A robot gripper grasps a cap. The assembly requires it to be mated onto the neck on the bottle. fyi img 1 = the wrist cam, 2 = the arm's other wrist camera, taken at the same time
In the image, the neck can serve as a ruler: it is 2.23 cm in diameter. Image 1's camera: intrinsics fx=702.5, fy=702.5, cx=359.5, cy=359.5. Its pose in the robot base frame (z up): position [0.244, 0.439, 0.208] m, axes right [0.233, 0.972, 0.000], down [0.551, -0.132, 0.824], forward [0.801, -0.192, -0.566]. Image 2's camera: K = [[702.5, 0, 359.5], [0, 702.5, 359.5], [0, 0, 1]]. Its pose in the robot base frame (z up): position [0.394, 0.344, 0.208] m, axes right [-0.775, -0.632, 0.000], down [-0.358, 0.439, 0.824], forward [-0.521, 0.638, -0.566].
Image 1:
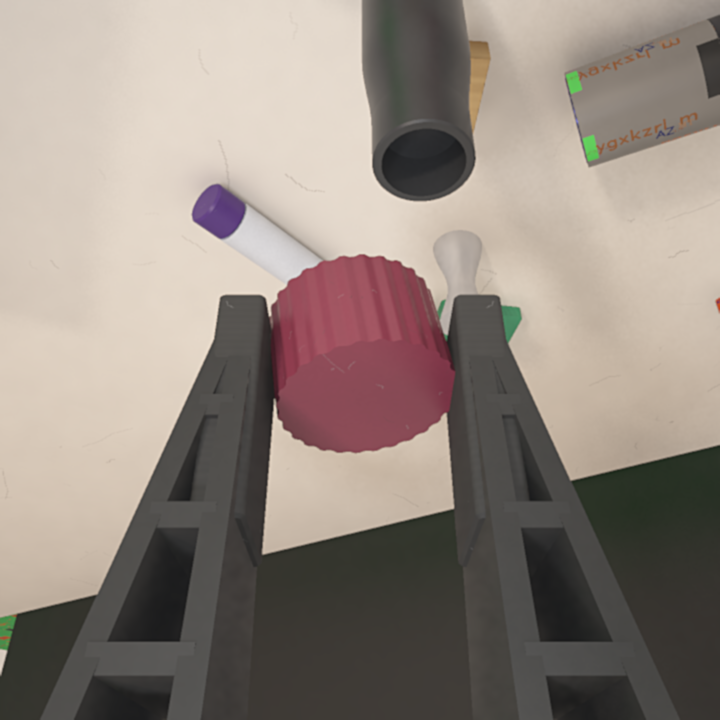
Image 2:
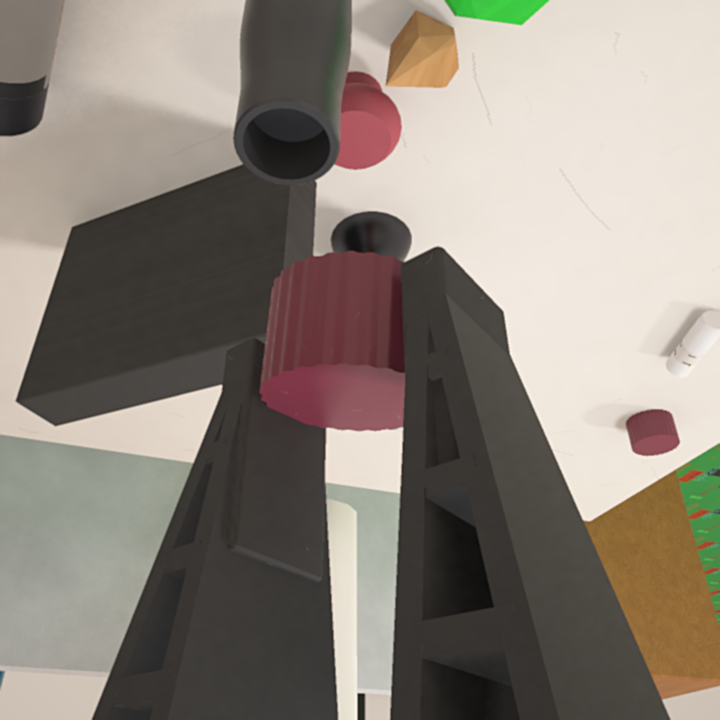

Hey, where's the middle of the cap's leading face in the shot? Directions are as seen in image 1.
(351, 318)

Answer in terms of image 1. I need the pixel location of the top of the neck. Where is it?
(423, 164)

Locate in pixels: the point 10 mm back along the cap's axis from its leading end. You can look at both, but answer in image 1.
(360, 361)

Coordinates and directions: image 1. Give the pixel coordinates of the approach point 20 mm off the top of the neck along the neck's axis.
(428, 231)

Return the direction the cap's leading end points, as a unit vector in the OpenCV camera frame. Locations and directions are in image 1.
[-0.15, -0.75, 0.64]

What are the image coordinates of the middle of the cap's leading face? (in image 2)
(358, 299)

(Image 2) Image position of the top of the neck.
(286, 145)

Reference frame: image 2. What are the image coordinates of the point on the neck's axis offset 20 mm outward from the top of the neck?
(280, 213)

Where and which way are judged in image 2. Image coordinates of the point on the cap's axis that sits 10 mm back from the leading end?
(354, 353)

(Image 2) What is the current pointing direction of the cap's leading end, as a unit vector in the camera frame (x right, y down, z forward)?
[0.05, -0.91, 0.41]

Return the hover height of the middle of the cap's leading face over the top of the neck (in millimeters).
45.7

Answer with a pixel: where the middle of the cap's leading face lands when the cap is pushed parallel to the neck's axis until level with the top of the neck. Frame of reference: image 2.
(358, 124)

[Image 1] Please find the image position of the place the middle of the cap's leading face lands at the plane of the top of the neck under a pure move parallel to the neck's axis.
(353, 145)

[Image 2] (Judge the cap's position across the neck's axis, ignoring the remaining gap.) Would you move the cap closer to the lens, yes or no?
No

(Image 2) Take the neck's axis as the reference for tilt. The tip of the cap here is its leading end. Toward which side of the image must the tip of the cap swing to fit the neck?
Left

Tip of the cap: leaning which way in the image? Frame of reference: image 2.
Right

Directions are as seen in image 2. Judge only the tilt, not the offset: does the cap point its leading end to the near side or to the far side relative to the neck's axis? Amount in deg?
10.2 degrees to the near side

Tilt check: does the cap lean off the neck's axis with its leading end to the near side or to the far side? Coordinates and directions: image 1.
far side

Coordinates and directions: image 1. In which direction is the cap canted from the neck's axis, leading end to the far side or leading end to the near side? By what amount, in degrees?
5.6 degrees to the far side
